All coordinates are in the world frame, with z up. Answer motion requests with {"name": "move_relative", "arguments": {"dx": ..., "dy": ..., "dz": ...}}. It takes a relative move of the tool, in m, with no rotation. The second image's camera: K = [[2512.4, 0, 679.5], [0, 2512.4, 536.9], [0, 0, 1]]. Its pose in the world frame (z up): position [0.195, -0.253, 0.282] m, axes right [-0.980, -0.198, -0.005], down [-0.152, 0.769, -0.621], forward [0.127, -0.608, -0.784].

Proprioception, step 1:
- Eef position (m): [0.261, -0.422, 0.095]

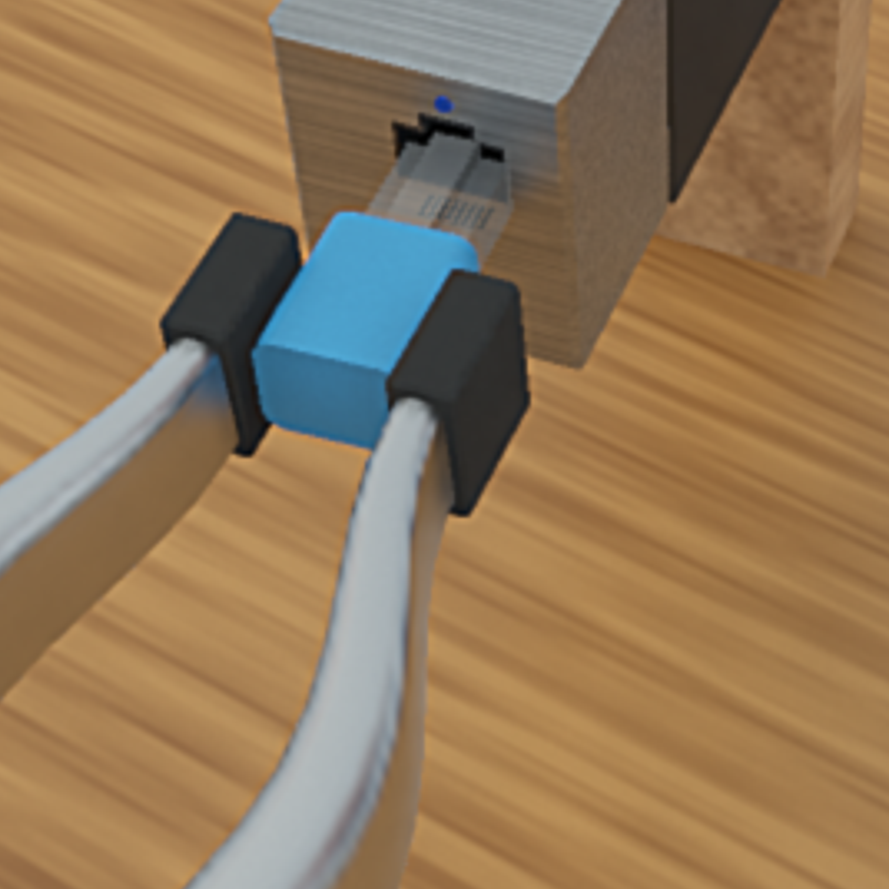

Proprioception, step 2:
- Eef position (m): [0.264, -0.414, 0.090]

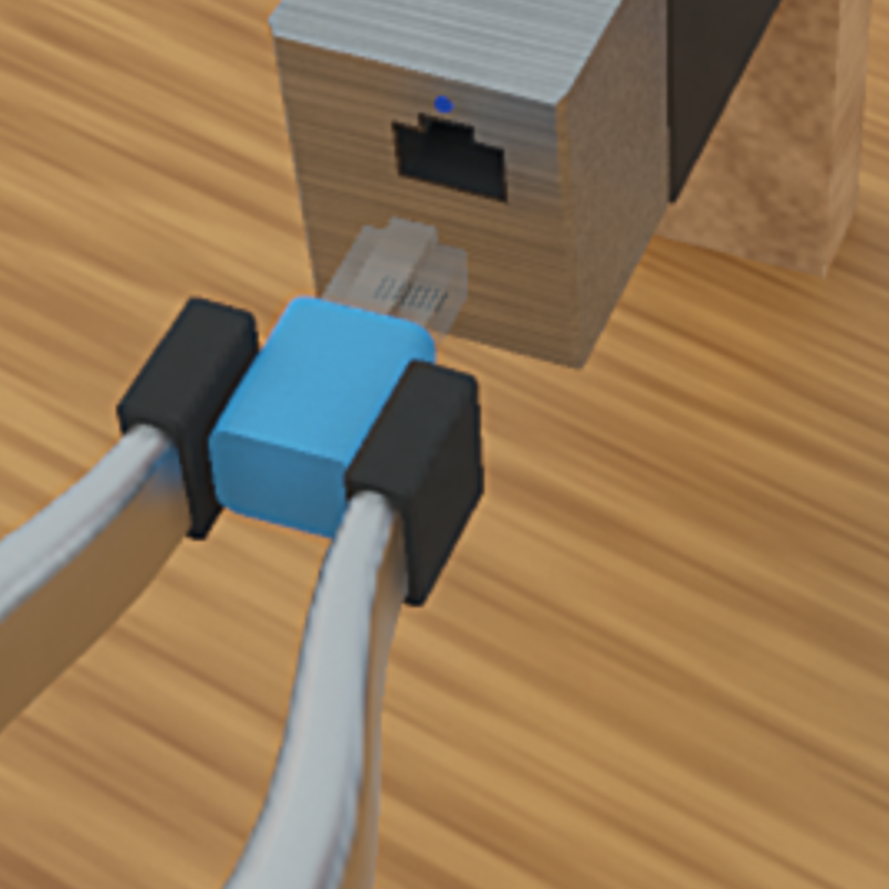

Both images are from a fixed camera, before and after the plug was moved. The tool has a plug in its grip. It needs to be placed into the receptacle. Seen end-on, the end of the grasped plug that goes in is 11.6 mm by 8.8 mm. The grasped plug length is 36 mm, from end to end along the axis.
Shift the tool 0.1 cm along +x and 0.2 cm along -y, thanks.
{"name": "move_relative", "arguments": {"dx": 0.001, "dy": -0.002, "dz": 0.000}}
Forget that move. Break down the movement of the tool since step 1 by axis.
[0.003, 0.008, -0.005]
